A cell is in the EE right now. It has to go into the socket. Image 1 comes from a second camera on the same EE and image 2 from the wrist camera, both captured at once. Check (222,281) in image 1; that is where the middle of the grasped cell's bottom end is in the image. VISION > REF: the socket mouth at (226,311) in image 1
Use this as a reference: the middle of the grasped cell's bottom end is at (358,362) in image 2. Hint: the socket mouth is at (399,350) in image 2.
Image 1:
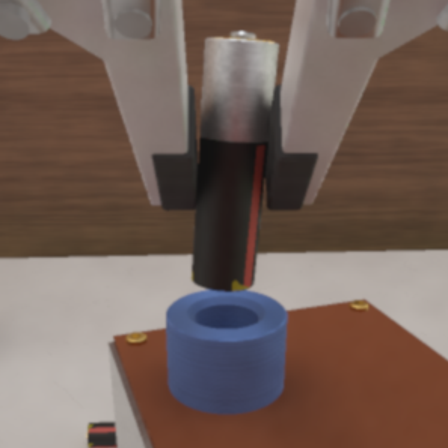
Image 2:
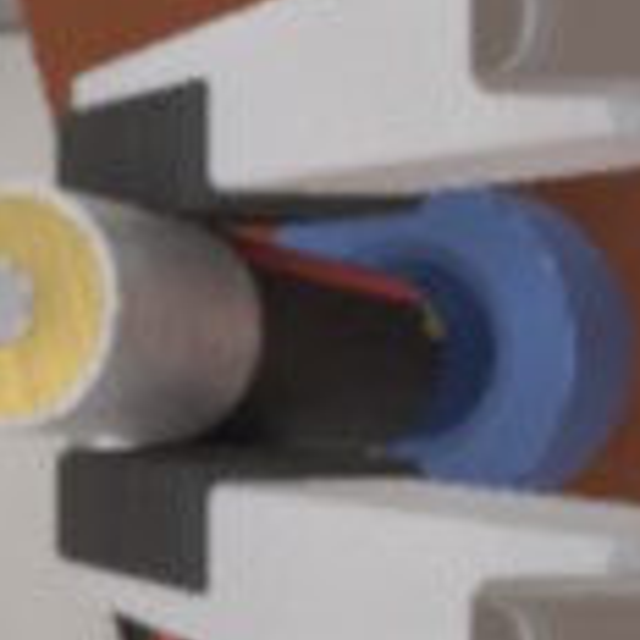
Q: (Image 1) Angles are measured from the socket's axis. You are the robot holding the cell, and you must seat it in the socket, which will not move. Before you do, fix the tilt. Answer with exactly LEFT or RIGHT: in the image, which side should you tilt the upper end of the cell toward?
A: LEFT

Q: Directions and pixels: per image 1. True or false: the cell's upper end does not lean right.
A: false

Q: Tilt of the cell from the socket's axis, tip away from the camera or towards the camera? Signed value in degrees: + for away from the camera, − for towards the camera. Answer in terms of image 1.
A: -3

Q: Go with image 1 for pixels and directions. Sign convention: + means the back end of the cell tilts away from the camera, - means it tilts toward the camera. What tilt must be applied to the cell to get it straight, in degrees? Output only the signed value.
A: -3
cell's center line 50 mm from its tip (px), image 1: (242,40)
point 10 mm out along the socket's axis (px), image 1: (226,271)
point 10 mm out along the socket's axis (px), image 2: (355,351)
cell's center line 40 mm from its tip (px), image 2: (93,319)
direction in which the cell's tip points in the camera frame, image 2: [0.48, 0.07, 0.88]
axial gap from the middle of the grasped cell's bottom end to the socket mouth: 7.0 mm
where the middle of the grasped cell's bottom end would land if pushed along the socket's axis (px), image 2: (389,361)
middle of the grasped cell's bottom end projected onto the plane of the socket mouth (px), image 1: (222,310)
